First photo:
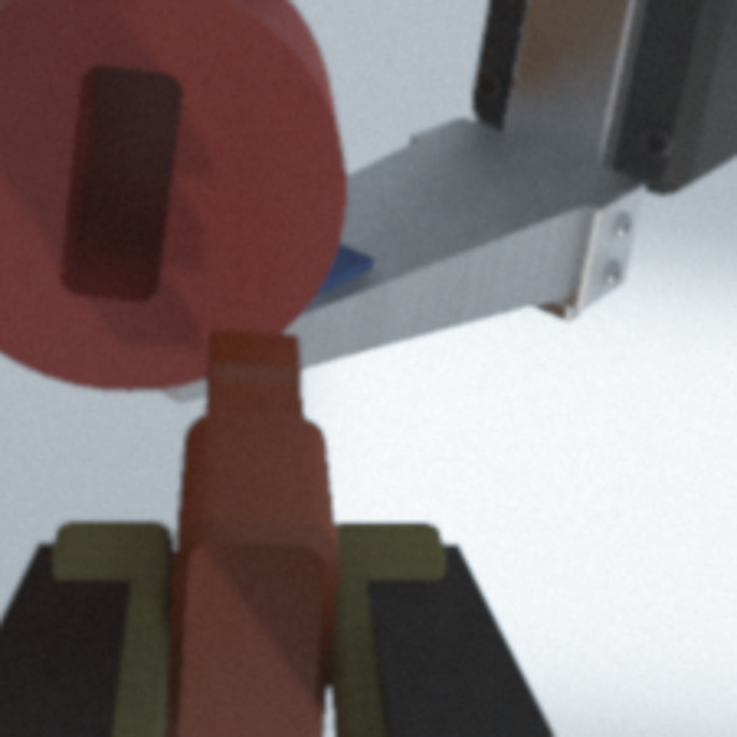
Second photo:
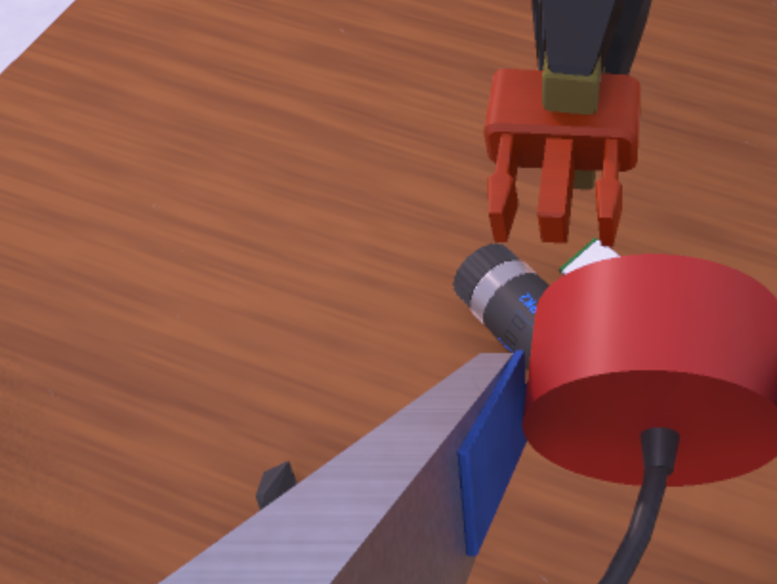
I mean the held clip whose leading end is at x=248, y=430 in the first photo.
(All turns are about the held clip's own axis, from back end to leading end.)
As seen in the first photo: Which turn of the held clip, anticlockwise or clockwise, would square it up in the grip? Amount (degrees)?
Anticlockwise, 3°
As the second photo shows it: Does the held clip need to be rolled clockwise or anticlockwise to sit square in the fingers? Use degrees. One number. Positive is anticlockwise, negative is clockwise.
-3
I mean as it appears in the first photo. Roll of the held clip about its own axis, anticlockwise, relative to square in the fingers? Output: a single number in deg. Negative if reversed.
-3
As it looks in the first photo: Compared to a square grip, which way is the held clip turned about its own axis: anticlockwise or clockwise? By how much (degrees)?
Clockwise, 3°
